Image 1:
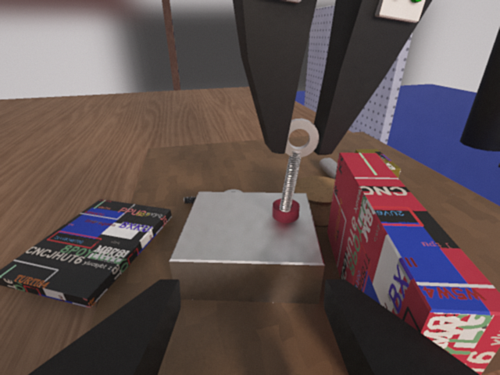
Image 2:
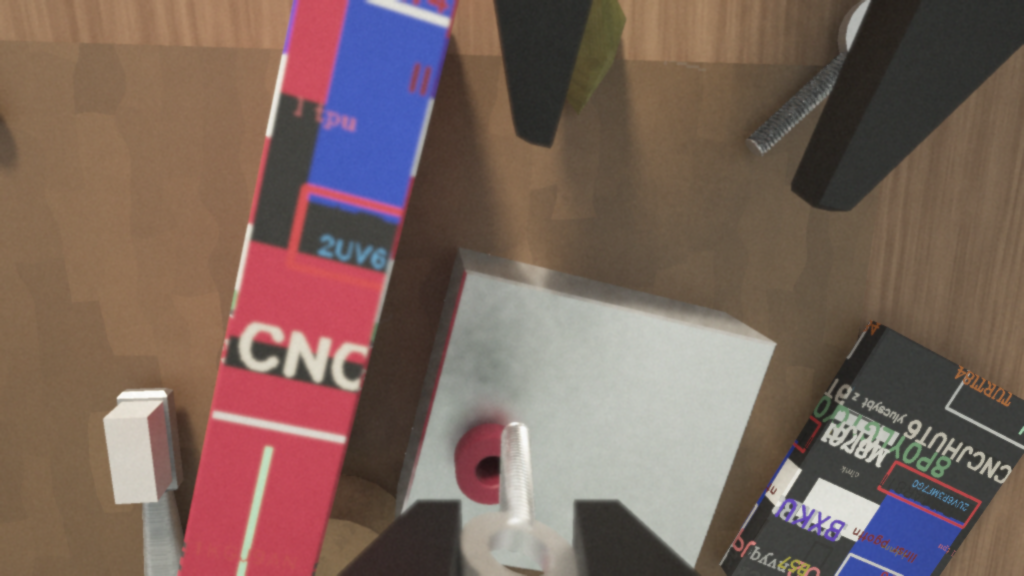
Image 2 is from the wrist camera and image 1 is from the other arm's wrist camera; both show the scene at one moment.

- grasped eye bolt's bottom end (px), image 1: [284, 209]
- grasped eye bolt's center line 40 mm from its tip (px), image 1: [299, 137]
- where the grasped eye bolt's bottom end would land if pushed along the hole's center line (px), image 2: [513, 425]
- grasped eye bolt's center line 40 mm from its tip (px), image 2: [517, 563]
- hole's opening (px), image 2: [492, 471]
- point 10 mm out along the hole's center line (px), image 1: [286, 190]
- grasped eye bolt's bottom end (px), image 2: [516, 435]
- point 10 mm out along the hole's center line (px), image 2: [497, 497]
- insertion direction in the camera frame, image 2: [-0.13, -0.24, 0.96]

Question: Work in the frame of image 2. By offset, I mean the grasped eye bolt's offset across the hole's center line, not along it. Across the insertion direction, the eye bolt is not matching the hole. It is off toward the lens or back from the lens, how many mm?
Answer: Toward the lens, 9 mm.
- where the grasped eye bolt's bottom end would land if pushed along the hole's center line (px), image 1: [284, 216]
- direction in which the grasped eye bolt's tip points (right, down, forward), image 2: [0.00, -0.24, 0.97]
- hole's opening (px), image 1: [286, 205]
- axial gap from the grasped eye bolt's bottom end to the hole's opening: 4 mm
